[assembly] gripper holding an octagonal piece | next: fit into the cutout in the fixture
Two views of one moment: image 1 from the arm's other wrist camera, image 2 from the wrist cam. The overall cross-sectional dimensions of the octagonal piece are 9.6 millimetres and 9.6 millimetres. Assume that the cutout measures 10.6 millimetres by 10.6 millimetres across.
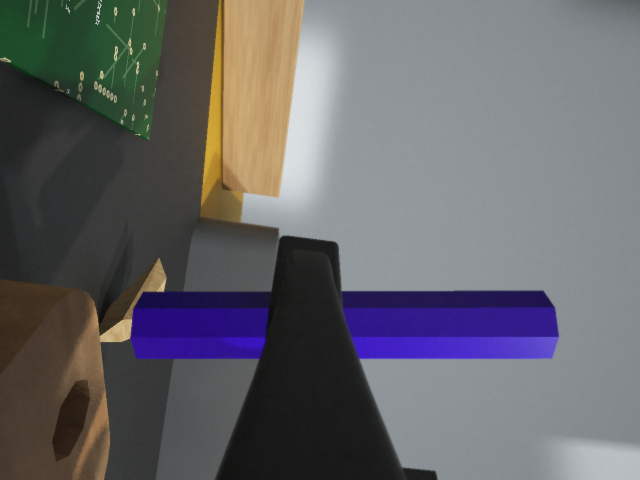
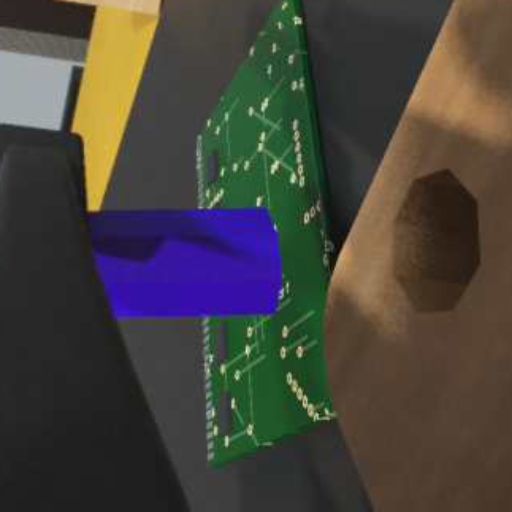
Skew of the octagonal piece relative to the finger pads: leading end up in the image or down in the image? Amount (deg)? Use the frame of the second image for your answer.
up, 9 degrees

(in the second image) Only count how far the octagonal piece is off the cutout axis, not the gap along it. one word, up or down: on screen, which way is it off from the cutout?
down

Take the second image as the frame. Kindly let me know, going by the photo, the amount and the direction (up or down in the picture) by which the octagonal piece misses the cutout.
Down, 3.6 mm

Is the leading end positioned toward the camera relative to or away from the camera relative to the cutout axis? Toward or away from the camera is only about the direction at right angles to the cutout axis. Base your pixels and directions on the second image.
away

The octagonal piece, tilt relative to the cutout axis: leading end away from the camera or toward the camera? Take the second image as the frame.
toward

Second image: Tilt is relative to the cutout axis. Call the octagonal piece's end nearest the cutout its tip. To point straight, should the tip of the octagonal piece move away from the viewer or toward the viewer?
away

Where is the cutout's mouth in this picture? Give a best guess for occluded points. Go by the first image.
[72, 418]

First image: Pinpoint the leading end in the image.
[144, 325]

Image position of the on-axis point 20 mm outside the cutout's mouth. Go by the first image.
[212, 433]

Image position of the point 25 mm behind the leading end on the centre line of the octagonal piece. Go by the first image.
[311, 325]

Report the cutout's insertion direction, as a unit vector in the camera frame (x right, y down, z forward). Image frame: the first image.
[-0.99, -0.14, -0.08]

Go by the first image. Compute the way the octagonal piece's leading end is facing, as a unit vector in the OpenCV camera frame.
[-1.00, 0.00, 0.02]

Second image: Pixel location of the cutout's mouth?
[432, 241]

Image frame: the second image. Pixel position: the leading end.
[264, 261]

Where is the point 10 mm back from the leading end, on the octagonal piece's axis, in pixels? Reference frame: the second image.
[158, 263]

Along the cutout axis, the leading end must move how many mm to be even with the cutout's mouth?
7.6 mm

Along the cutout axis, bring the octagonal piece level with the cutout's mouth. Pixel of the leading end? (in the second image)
[341, 271]

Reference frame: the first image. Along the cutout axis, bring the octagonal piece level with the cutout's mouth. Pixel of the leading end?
[93, 319]

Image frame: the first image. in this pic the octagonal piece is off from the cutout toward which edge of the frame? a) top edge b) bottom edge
a

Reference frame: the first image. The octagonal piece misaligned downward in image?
No

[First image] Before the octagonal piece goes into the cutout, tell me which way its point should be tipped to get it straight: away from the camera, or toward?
Toward

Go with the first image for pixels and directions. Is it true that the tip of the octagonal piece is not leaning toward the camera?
Yes
